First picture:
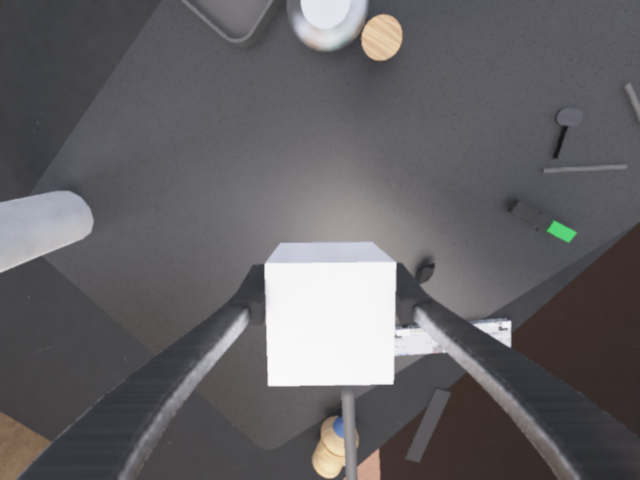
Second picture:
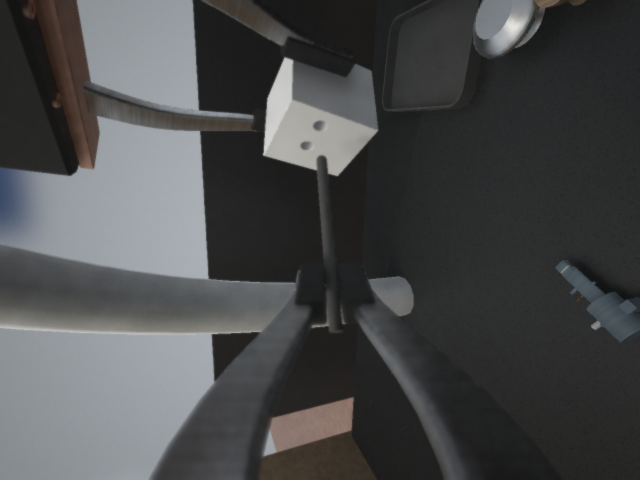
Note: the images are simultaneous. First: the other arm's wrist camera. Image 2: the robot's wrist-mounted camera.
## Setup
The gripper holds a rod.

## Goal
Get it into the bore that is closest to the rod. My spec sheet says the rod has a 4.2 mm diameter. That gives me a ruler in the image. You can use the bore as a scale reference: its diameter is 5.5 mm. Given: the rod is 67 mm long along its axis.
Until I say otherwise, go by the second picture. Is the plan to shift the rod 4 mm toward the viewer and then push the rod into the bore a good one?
Not yet. Tilt the rod's tail end 2.9 degrees to the left, pivoting on its tip. Then make that move, and guide it straight in.
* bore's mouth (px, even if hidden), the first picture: (358,357)
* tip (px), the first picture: (347,388)
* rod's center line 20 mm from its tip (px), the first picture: (350,441)
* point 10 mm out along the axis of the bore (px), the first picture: (358,386)
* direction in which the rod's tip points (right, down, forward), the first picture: [-0.06, -0.98, -0.17]
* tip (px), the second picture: (321,156)
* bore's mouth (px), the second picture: (320,126)
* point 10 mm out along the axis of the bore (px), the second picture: (320,146)
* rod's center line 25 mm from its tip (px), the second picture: (325,211)
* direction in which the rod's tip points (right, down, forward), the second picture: [-0.06, -0.90, 0.44]
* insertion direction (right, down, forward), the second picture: [-0.02, -0.91, 0.41]
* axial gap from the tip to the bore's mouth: 12 mm
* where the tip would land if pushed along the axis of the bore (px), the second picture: (320,133)
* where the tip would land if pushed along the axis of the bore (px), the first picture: (347,355)

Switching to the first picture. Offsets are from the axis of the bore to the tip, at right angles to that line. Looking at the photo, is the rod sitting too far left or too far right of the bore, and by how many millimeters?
Too far left, 4 mm
